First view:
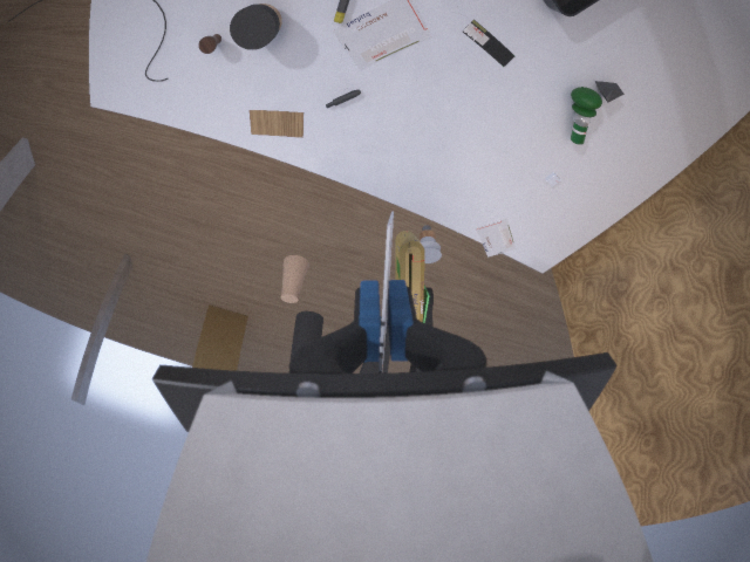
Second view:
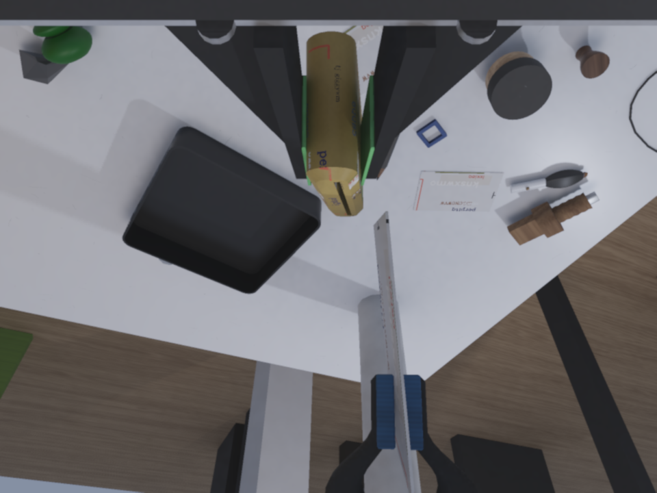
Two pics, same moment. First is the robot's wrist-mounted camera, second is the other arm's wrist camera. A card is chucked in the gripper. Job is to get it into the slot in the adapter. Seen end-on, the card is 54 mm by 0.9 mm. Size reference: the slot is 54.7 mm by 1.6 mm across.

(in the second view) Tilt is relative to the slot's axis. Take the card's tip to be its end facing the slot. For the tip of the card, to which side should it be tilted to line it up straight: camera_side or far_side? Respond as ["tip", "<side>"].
["tip", "far_side"]
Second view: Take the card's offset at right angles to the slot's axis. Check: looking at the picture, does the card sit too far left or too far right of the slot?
Too far right
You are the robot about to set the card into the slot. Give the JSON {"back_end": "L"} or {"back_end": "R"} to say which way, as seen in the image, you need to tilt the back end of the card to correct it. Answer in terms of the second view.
{"back_end": "L"}
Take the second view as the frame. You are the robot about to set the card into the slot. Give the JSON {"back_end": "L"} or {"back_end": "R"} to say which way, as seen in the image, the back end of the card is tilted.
{"back_end": "R"}
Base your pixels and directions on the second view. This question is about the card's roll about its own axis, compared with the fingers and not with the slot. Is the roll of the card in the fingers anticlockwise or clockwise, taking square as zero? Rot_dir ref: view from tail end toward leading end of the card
clockwise
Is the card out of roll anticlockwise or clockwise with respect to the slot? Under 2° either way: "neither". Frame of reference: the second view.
clockwise
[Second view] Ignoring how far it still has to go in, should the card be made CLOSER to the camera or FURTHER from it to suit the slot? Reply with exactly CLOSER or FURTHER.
CLOSER
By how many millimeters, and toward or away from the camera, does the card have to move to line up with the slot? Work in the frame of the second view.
22 mm toward the camera.
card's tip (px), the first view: [389, 264]
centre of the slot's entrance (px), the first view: [409, 303]
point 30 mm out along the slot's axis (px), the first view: [417, 328]
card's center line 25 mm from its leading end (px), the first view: [388, 276]
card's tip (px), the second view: [379, 219]
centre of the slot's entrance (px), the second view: [344, 201]
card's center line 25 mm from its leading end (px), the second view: [386, 289]
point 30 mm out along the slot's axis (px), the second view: [345, 299]
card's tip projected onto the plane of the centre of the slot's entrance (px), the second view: [379, 212]
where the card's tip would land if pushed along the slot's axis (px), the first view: [389, 263]
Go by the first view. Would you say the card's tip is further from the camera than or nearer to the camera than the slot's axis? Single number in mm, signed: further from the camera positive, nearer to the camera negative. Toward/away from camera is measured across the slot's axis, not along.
-24
